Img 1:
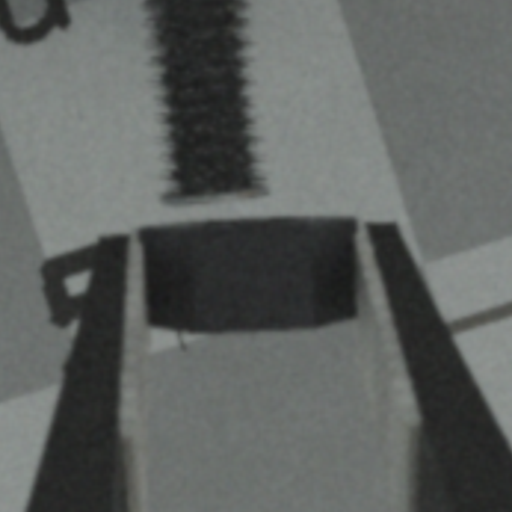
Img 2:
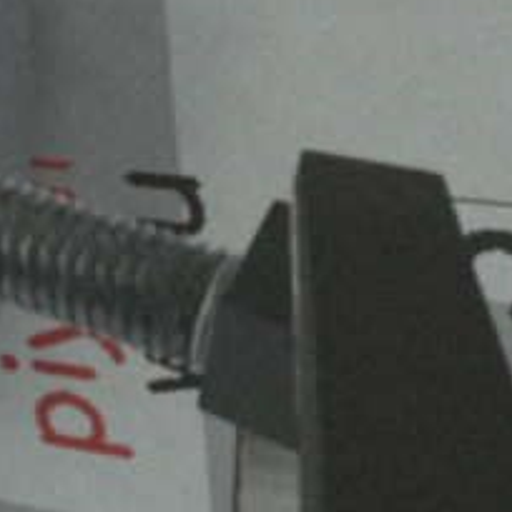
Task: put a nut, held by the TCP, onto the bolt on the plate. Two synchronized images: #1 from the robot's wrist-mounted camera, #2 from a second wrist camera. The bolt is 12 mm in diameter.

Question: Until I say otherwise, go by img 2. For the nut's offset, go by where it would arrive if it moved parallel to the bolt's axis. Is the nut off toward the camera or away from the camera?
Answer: toward the camera

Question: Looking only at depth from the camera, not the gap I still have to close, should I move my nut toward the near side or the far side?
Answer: Toward the far side.

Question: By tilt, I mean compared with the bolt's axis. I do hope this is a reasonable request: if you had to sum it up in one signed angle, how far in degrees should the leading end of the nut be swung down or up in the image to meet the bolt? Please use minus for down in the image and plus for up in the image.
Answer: -3.6°

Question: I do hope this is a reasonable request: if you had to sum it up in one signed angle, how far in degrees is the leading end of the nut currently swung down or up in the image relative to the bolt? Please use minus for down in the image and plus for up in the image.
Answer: +3.6°

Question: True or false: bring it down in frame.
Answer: True

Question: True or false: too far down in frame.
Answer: False

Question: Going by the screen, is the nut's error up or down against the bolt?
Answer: The error is up on the screen.
